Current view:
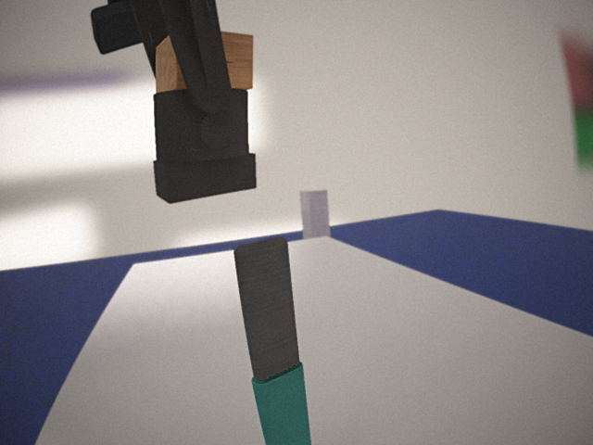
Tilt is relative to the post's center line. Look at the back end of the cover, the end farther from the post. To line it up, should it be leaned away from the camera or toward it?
Away

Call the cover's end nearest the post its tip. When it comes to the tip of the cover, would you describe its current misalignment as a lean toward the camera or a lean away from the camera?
Away

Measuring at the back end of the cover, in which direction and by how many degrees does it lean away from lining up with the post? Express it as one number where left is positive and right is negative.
-2°

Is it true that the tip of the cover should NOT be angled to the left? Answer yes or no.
yes

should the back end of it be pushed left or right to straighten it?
left

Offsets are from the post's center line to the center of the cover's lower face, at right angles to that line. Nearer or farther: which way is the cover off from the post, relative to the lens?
Nearer

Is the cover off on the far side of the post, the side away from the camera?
No

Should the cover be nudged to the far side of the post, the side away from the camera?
Yes

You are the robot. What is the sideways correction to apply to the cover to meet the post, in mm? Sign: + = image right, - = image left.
+19.1 mm

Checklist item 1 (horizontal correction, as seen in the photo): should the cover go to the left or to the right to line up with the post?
Right

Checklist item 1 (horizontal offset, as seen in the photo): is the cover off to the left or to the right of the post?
Left
